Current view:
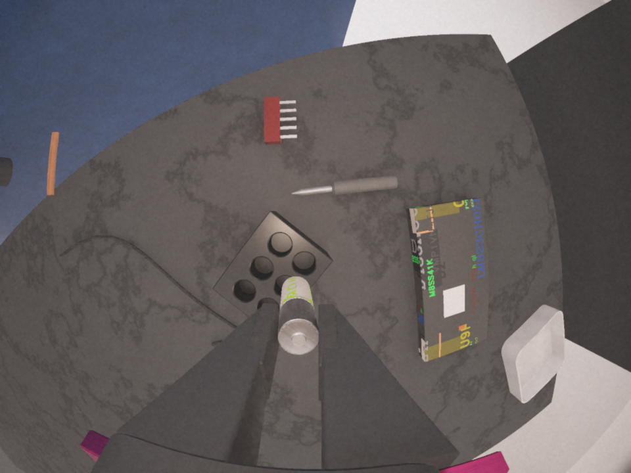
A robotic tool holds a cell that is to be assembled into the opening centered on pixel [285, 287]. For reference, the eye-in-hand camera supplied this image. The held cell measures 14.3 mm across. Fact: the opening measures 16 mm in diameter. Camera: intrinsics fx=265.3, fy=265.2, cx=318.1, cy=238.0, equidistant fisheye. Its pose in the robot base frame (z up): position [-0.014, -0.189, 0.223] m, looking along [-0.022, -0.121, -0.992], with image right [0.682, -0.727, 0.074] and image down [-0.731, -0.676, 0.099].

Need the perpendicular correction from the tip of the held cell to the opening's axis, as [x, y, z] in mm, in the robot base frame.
[-14.7, -3.0, 0.0]
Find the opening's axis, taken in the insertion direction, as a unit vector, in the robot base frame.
[0.00, 0.00, -1.00]
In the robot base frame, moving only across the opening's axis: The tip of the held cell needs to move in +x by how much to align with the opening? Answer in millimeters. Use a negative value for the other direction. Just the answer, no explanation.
-14.7
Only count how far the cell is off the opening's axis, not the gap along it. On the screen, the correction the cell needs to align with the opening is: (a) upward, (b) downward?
(b) downward
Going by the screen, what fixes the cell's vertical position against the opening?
Bring it lower
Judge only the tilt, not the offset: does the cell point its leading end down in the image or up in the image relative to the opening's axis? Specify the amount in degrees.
3° up
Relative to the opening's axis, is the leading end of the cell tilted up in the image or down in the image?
up
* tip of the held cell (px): (295, 289)
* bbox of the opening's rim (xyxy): [274, 276, 297, 297]
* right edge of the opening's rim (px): (297, 287)
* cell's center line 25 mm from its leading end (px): (296, 308)
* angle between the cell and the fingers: 10°
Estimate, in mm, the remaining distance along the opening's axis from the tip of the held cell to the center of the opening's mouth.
Hard to tell from this far: about 38 to 58 mm. A closer look would help.
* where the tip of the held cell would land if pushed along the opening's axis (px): (296, 269)
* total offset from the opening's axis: 15.0 mm
